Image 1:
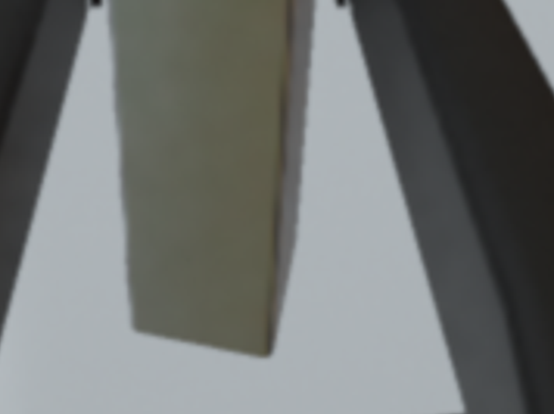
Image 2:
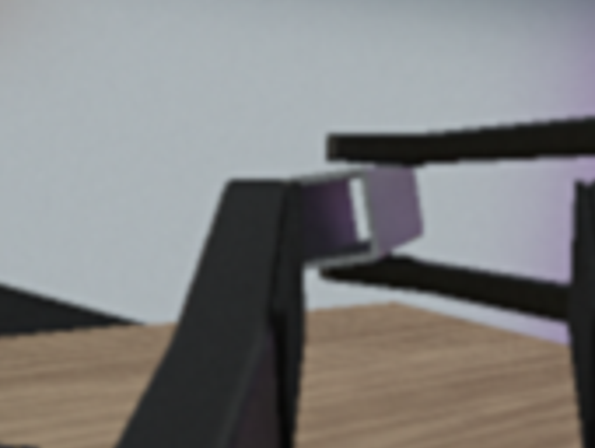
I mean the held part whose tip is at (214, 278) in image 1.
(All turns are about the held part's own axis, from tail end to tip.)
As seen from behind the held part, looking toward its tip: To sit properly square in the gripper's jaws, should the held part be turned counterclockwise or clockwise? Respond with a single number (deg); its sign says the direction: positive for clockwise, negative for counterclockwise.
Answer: -12

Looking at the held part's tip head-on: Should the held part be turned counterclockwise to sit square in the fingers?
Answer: No
